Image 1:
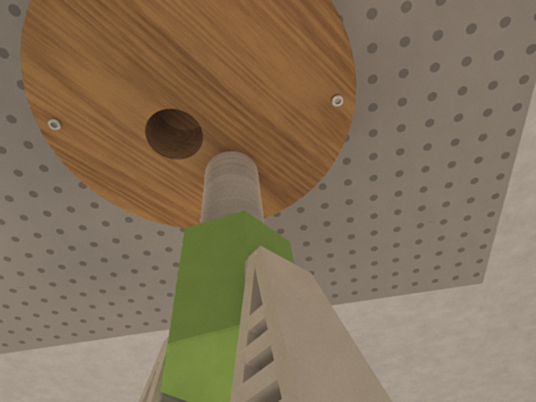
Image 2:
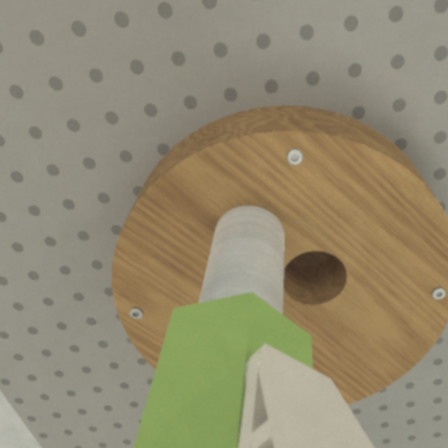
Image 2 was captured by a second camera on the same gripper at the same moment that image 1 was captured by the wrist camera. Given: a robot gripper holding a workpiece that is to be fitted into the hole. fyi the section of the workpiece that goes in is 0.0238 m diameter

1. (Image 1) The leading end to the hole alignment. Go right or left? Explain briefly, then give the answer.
Leading end at [231, 174], hole at [174, 135]
Gap along the axis ≈ 2.3 mm
Pushed straight in, it lands at [231, 172]
Its miss has a component of 62.7 px right
Scale that way ≈ 2.31 px/mm
Offset = 62.7 / 2.31 = 27.1 mm
Answer: left
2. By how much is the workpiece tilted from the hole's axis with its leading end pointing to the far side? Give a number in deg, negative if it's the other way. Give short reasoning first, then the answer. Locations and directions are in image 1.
If it were straight, the workpiece would be seen about 34° from end-on
It's seen about 31° from end-on
Its tail end leans 34 - 31 = 3° to the near side, so its leading end points to the far side
Answer: 3
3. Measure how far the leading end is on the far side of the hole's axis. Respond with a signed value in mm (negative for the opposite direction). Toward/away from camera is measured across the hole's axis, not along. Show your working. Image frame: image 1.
Image 1: leading end at [231, 174], hole at [174, 135]
Image 2: leading end at [249, 236], hole at [314, 278]
Let g be the gap along the axis, d the offset away from image 1's camera, and s the offset to the right in image 1
s ≈ 27.1 mm
In image 1 it looks 8.8 mm out along the axis: 0.5 g + 0.85 d - 0.14 s = 8.8
In image 2 it looks -17.5 mm out along the axis: 0.57 g - 0.76 d - 0.32 s = -17.5
Solving: g = 2.4 mm, d = 13.4 mm
Answer: 13.4
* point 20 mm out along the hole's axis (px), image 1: [166, 160]
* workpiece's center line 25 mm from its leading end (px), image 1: [232, 207]
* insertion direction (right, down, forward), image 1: [-0.04, -0.62, 0.78]
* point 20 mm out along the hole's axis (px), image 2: [319, 312]
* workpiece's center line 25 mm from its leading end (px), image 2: [244, 281]
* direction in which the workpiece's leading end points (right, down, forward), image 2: [0.03, -0.62, 0.78]
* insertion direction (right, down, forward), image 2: [-0.02, -0.57, 0.82]
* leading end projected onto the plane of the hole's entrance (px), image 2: [249, 233]
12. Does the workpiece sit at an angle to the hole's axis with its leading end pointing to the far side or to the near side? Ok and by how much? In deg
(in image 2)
near side, 3°
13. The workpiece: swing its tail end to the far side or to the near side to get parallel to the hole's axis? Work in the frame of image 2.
near side
